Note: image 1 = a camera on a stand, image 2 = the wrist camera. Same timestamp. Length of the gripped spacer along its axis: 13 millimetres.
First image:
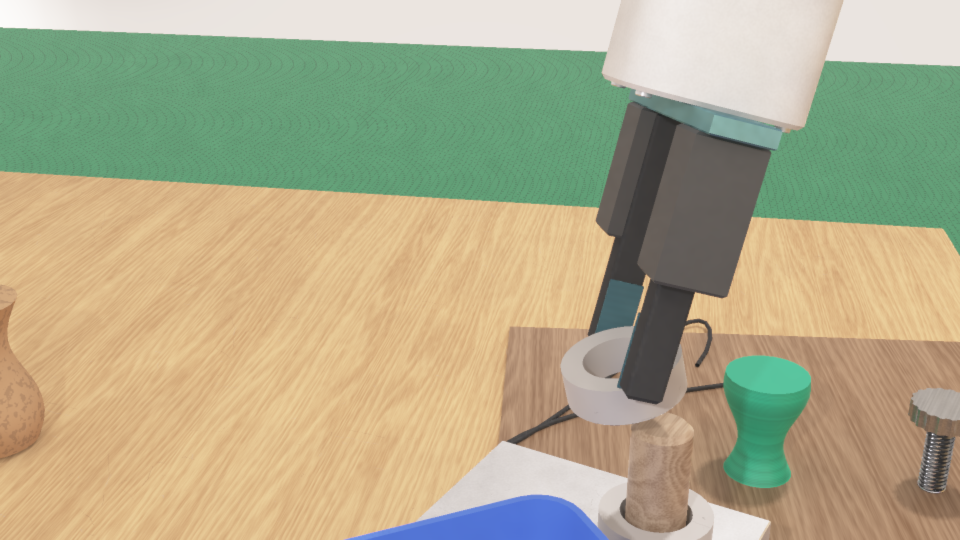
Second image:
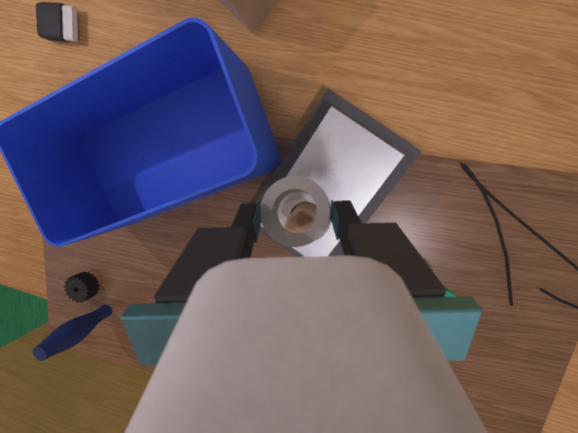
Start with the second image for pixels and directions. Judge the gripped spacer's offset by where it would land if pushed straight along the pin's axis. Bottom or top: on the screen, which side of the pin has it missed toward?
top

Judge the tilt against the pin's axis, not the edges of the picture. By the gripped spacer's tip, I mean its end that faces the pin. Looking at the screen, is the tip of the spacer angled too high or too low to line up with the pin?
Too low

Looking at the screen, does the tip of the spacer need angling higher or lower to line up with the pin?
Higher

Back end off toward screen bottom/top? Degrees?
Toward screen top, 13°

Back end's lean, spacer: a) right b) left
b

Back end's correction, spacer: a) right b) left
a
